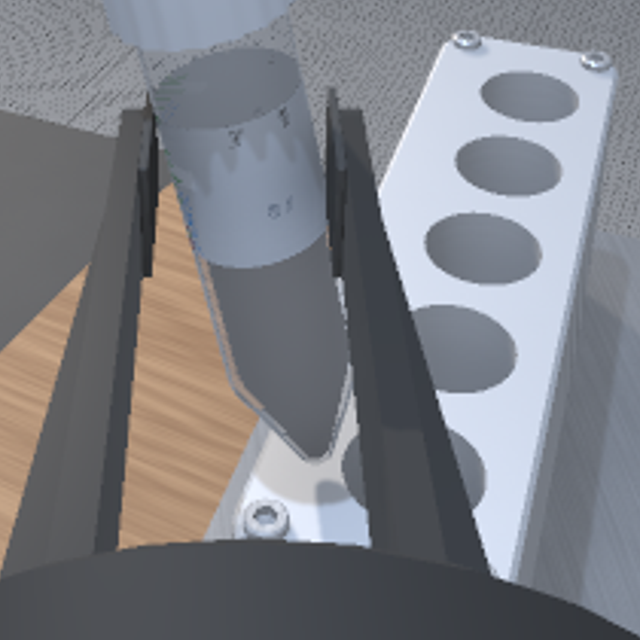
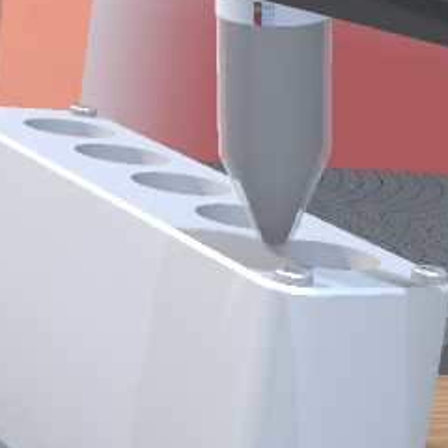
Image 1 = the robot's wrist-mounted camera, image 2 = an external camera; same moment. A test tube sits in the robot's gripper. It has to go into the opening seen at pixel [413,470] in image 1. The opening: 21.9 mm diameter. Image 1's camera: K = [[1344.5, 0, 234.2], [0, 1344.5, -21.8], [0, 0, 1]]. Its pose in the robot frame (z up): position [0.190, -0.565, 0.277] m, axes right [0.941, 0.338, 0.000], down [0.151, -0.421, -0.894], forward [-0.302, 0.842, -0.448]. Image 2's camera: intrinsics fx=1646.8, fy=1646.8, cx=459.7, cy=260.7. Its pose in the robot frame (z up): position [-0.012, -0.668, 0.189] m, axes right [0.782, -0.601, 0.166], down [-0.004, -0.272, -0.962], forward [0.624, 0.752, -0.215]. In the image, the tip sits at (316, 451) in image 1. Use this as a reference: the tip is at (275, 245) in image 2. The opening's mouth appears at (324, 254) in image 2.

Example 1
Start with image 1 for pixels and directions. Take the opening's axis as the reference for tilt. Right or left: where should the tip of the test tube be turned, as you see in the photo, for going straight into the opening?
left
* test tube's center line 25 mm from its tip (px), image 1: (285, 324)
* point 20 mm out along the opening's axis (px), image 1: (422, 370)
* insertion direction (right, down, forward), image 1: [0.00, 0.89, 0.45]
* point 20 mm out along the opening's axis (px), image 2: (340, 152)
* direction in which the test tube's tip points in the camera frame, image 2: [-0.04, 0.93, 0.38]
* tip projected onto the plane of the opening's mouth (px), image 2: (272, 261)
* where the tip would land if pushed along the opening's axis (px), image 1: (316, 466)
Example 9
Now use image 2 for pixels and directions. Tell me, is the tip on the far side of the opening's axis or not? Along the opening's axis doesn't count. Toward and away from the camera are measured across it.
no
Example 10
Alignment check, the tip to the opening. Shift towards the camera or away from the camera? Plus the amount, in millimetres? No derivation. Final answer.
11 mm away
